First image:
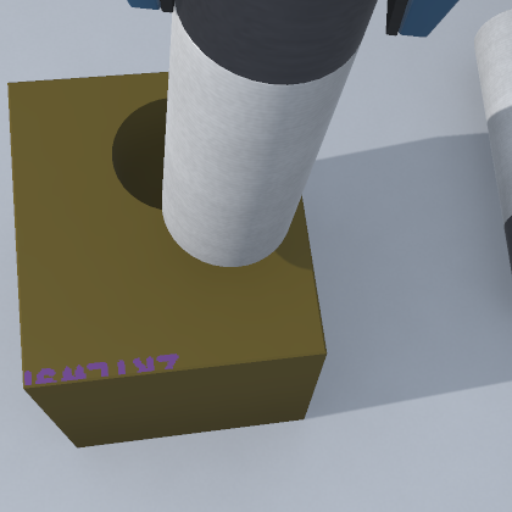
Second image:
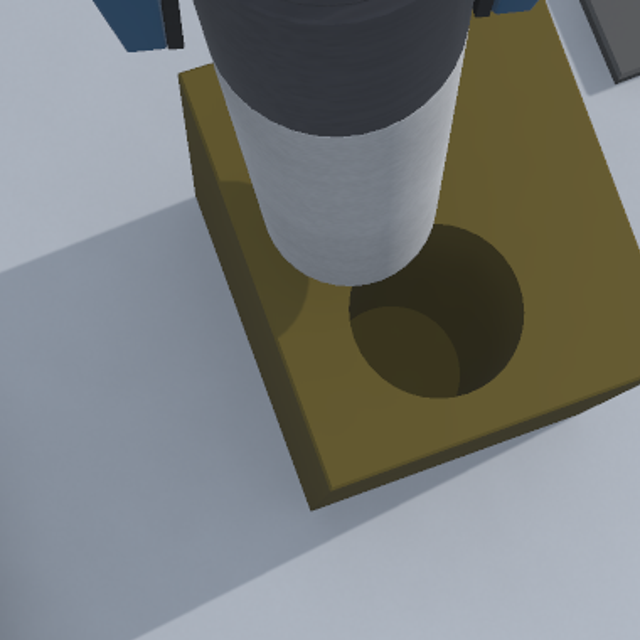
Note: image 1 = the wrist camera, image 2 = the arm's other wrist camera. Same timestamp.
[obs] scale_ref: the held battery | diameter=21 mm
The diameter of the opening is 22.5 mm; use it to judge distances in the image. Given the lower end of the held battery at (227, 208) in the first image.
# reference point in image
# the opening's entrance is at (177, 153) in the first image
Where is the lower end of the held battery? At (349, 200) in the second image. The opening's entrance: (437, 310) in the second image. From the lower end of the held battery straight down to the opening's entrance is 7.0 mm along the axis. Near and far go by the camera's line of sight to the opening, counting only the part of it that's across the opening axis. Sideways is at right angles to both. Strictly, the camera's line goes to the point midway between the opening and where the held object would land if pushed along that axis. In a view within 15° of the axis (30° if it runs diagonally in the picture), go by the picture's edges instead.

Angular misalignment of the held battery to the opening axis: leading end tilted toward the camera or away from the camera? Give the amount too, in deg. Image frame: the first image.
1 degree away
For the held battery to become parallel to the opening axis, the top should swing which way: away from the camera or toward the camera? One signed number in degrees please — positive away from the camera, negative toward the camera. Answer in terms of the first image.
1
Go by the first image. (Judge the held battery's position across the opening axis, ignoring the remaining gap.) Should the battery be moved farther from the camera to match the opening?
Yes
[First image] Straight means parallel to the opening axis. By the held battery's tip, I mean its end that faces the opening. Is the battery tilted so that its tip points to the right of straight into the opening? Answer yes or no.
no
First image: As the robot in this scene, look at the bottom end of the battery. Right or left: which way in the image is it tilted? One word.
left
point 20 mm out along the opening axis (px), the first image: (169, 84)
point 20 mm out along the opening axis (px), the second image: (465, 270)
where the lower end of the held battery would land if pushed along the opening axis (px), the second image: (344, 218)
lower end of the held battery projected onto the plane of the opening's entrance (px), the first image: (227, 226)
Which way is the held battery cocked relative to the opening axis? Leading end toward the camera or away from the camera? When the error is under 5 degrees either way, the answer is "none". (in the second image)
none
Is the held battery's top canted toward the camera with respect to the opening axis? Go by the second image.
yes
